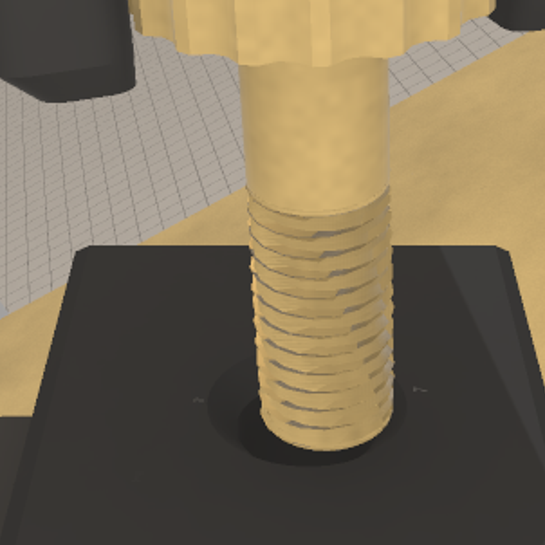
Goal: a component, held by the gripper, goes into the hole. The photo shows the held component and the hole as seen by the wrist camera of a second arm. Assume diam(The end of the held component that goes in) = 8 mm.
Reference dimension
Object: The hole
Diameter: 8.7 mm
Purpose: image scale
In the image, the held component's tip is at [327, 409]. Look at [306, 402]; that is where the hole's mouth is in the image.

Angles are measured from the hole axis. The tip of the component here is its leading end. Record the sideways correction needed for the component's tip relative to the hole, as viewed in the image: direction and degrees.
Left, 2.5°
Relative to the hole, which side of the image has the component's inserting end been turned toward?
Right
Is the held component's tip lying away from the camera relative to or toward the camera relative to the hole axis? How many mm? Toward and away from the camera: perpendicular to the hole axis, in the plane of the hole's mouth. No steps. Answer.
2.9 mm toward
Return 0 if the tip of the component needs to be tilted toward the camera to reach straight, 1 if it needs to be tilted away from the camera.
0
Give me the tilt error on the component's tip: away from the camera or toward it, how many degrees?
Away from the camera, 2.7°
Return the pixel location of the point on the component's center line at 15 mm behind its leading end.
[318, 192]
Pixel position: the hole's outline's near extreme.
[306, 447]
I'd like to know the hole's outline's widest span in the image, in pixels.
142
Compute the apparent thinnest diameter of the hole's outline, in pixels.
85
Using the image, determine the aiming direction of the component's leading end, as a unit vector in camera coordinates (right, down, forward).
[0.04, 0.87, 0.49]
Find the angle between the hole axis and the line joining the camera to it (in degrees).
53.6
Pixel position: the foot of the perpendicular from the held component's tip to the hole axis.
[307, 380]
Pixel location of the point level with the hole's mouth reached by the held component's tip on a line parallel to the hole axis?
[327, 432]
